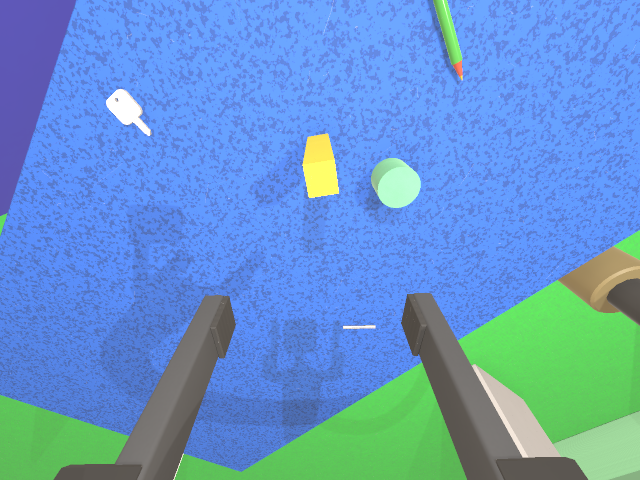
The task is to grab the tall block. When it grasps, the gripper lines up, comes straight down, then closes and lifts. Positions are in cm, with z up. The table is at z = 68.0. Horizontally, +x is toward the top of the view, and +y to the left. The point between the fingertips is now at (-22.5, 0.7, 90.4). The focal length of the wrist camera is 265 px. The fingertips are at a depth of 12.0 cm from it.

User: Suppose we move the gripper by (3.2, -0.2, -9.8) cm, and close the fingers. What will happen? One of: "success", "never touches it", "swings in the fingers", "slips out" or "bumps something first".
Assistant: never touches it

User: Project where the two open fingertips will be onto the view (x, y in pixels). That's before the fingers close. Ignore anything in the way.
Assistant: (265, 177) and (373, 176)
